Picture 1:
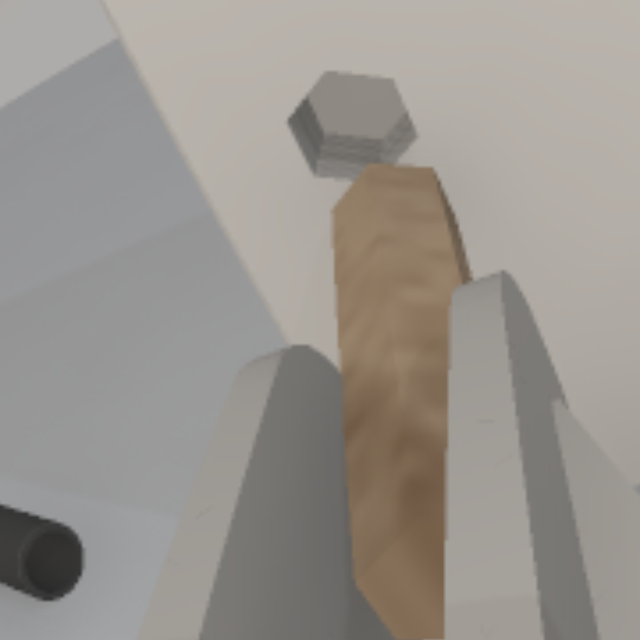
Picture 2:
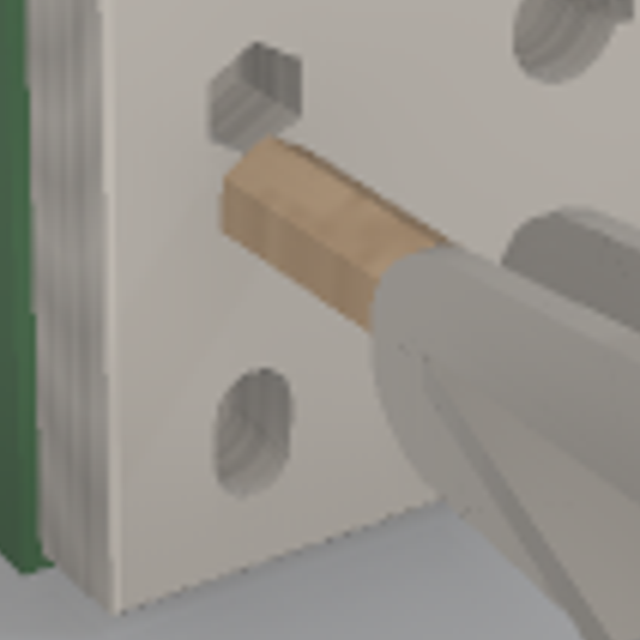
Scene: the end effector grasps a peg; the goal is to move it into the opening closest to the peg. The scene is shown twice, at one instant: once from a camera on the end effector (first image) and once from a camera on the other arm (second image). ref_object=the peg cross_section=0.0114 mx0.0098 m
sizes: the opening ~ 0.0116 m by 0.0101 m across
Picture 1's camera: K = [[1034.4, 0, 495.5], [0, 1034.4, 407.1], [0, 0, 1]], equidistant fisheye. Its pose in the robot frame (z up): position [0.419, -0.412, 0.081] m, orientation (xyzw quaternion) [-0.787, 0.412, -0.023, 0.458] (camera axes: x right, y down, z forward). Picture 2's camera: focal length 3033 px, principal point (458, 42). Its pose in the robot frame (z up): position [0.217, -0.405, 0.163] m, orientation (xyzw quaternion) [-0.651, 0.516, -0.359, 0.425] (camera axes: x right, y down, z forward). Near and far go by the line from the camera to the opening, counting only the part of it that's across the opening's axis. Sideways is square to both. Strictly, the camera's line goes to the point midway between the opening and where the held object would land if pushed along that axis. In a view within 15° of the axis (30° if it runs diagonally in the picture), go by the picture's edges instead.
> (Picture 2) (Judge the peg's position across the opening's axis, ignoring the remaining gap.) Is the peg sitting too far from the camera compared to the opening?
Yes

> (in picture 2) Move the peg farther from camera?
No

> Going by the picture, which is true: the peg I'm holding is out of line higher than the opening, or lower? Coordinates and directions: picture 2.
lower

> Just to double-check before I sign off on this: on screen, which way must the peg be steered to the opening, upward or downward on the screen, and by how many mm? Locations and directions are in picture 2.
Upward, 6 mm

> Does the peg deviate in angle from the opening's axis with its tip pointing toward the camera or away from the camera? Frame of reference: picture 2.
toward

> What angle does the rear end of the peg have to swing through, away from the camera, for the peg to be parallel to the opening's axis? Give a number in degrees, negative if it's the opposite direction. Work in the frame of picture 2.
-6
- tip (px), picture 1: (394, 214)
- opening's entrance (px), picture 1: (352, 128)
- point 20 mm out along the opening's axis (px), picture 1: (335, 231)
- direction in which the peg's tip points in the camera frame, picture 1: [-0.16, -0.62, 0.77]
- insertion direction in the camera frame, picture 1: [-0.06, -0.60, 0.80]
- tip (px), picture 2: (264, 189)
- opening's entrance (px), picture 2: (255, 99)
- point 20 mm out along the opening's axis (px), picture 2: (379, 178)
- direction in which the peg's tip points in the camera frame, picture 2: [-0.65, -0.37, 0.67]
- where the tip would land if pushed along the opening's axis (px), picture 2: (258, 185)
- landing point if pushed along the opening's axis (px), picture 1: (394, 209)

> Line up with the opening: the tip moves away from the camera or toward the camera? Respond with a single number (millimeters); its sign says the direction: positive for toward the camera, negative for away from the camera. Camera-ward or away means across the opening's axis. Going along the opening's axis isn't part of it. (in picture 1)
7

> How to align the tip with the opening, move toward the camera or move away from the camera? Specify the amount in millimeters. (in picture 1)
7 mm toward

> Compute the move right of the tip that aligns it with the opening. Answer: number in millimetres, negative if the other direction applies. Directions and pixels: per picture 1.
-5
